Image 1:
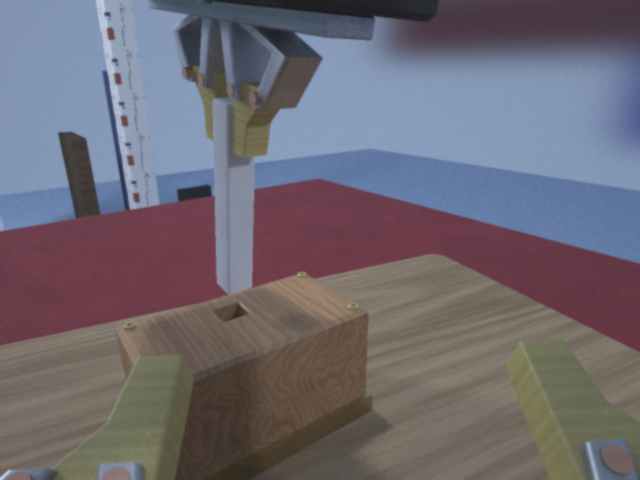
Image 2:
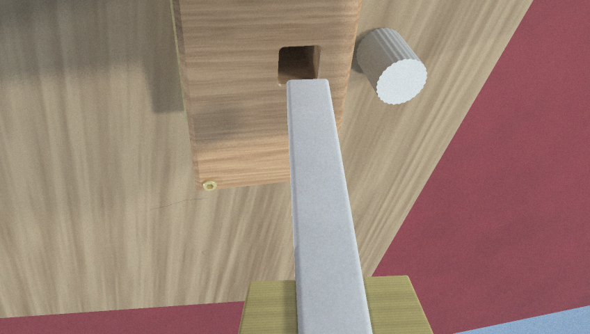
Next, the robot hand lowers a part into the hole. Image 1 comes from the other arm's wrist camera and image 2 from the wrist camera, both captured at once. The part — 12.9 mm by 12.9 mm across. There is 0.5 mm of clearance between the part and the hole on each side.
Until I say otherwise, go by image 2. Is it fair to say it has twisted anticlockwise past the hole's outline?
Yes
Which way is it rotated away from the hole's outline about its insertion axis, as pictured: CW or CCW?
CCW
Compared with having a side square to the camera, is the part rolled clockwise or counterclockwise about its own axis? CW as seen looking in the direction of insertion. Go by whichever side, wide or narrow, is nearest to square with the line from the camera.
Clockwise
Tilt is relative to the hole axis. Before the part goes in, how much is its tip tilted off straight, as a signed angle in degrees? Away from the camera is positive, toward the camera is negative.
+4°
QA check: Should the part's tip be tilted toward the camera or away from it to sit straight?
The tip should be tilted 4° toward the camera.
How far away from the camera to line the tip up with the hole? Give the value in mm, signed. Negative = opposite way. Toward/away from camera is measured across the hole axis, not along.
-2
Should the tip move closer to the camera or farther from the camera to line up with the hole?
Closer
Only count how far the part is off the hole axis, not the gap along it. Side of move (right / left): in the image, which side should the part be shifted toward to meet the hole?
Right
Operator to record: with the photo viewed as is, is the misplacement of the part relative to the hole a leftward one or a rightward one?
Leftward
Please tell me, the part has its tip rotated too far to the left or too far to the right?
Too far to the right.
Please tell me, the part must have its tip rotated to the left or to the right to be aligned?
To the left.
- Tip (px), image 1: (234, 285)
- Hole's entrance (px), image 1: (231, 311)
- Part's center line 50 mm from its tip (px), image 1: (234, 189)
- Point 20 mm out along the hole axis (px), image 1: (227, 274)
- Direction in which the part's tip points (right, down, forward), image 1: [-0.09, 0.88, 0.47]
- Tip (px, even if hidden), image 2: (307, 95)
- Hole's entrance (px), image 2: (299, 66)
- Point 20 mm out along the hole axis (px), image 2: (313, 100)
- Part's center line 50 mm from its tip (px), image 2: (320, 217)
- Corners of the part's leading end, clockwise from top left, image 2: (288, 80), (326, 79), (324, 110), (289, 111)
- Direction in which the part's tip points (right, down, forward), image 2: [-0.04, -0.69, 0.73]
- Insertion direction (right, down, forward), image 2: [-0.21, -0.68, 0.70]
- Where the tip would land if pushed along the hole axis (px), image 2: (298, 73)
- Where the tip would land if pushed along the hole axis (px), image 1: (236, 309)
